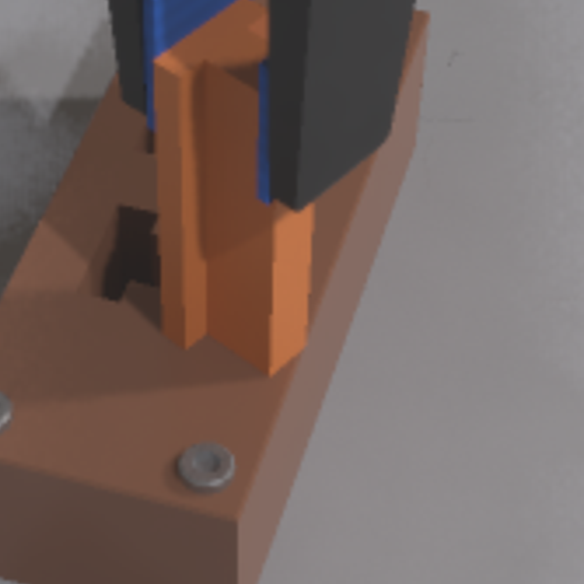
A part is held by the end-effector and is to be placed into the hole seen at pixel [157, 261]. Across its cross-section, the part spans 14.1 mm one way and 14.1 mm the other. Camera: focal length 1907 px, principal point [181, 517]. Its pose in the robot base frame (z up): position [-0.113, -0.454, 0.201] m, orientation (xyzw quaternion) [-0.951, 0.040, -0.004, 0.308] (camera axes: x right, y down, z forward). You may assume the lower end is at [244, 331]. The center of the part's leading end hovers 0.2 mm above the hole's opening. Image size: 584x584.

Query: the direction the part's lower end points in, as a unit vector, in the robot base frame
[0.00, 0.00, -1.00]
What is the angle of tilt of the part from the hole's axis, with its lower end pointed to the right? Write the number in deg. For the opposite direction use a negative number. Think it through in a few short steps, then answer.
Lower end at [244, 331]
30 mm back along its center line: [247, 148]
If it were straight, that would be at [247, 148]
The difference has a component of 0.0 px to the right
At about 9.18 px/mm, that's 0.0 / 9.18 = 0.0 mm
Its top leans asin(0.0 / 30) = 0° that way
So: 0
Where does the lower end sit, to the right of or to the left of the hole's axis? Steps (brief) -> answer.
Lower end at [244, 331], hole at [157, 261]
Gap along the axis ≈ 0.2 mm
Pushed straight in, it lands at [244, 332]
Its miss has a component of 86.0 px to the right
Scale that way ≈ 8.09 px/mm
Offset = 86.0 / 8.09 = 10.6 mm
So: right
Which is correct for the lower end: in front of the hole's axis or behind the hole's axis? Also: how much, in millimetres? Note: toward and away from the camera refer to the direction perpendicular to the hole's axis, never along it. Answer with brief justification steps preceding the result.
Lower end at [244, 331], hole at [157, 261]
Gap along the axis ≈ 0.2 mm
Pushed straight in, it lands at [244, 332]
Its miss has a component of 72.8 px toward the viewer
Scale that way ≈ 6.0 px/mm
Offset = 72.8 / 6.0 = 12.1 mm
So: 12.1 mm in front
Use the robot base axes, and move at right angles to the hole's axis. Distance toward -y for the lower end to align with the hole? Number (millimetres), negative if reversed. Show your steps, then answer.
Move to the right ≈ -10.6 mm, along [1.00, -0.07, 0.00]
Move away from the viewer ≈ 12.1 mm, along [0.07, 1.00, 0.00]
y: -10.6 × -0.07 + 12.1 × 1.0 = 12.8 mm
So: -12.8
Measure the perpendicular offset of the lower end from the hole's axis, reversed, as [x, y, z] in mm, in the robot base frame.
[-9.7, 12.9, 0.0]
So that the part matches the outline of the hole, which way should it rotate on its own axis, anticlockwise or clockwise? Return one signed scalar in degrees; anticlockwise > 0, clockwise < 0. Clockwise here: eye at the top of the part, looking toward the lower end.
25
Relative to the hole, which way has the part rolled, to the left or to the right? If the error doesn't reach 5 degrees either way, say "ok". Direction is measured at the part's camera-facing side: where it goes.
left
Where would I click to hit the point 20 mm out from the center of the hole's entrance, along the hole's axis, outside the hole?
[153, 142]
